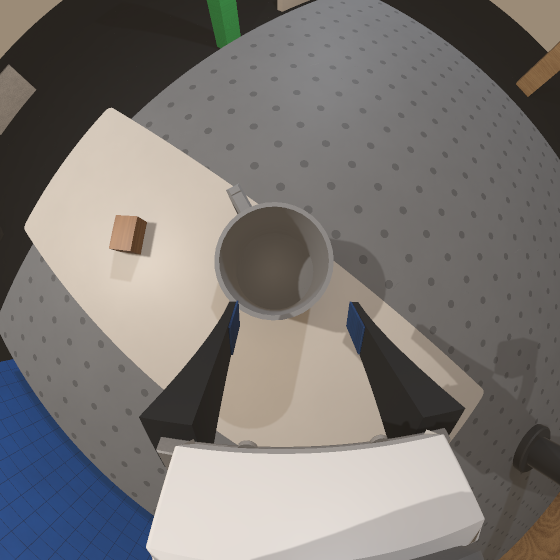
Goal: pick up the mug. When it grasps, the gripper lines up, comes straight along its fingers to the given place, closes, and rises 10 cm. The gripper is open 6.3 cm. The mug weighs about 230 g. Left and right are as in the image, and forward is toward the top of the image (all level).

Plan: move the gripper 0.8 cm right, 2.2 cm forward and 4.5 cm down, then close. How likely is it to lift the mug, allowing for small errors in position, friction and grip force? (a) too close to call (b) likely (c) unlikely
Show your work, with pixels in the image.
Open fingertips: (259, 280) and (342, 281)
Their height above the table: 7.4 cm
Way in: clear.
The fingers overlap it by 1.8 cm from their tips.
Width at the pads: 1.7 cm
Once gripped, the pads press on it about 10° from head-on.
Weight: about 230 g
Center of mass: (271, 261)
The pads can hold that.
Answer: b

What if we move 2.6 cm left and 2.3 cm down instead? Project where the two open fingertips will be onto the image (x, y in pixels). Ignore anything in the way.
(206, 310) and (300, 312)

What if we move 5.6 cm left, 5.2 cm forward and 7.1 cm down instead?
(188, 247) and (259, 247)

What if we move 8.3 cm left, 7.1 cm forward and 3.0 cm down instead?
(141, 215) and (218, 211)
